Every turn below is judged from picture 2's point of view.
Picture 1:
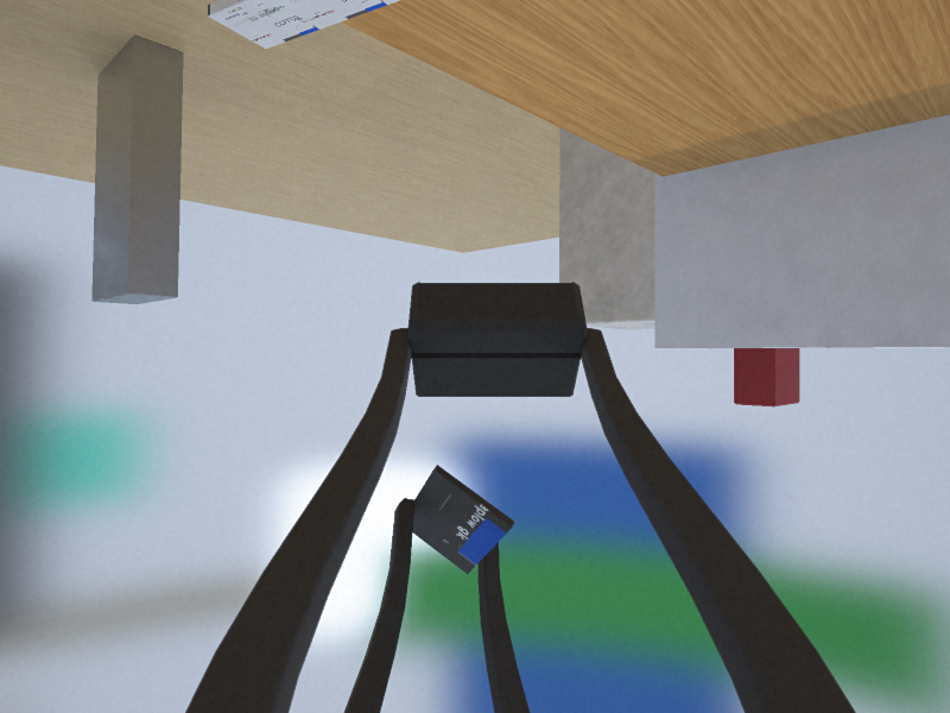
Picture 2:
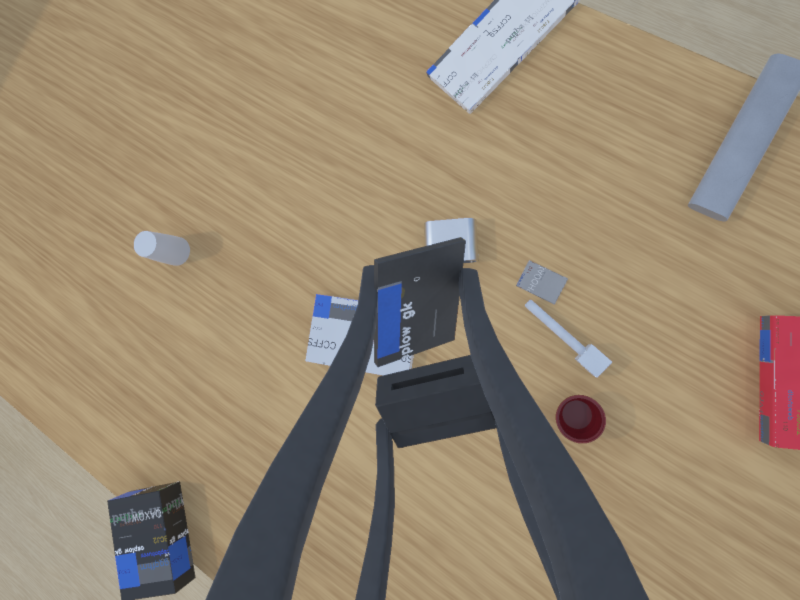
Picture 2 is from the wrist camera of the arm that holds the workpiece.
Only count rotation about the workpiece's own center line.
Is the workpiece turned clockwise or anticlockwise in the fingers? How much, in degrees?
Anticlockwise, 29.8°
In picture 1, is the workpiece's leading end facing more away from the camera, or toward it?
Toward
